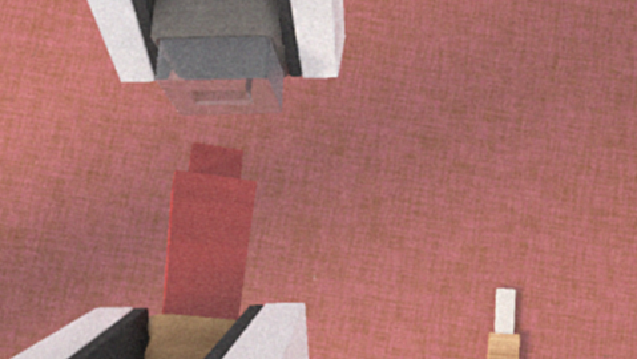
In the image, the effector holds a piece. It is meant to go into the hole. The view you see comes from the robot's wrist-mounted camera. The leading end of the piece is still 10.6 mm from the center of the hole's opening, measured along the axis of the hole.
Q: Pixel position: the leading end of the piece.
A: [217, 149]
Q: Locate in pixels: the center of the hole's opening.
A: [220, 97]
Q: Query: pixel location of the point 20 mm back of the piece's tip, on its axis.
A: [205, 261]
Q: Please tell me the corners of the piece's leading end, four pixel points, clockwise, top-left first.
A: [193, 142], [242, 149], [240, 156], [192, 148]
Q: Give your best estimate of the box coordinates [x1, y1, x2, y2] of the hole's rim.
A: [190, 91, 250, 103]
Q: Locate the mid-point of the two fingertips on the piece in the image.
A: [203, 348]
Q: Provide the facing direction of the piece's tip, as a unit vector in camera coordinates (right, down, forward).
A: [0.01, -0.95, 0.31]
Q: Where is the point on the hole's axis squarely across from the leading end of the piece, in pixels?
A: [216, 153]
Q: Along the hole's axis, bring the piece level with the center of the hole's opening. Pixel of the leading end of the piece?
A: [221, 93]
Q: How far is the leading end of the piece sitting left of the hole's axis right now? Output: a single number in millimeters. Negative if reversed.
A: -0.1
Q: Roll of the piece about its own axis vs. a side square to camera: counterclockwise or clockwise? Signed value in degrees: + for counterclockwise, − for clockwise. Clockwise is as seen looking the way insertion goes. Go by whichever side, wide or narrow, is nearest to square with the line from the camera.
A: -4
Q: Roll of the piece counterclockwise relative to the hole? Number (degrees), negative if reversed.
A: -22
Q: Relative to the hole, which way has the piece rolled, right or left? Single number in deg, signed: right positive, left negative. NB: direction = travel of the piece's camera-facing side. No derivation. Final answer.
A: 22
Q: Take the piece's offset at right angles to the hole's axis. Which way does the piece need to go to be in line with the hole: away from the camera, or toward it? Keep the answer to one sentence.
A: It needs to go away from the camera.
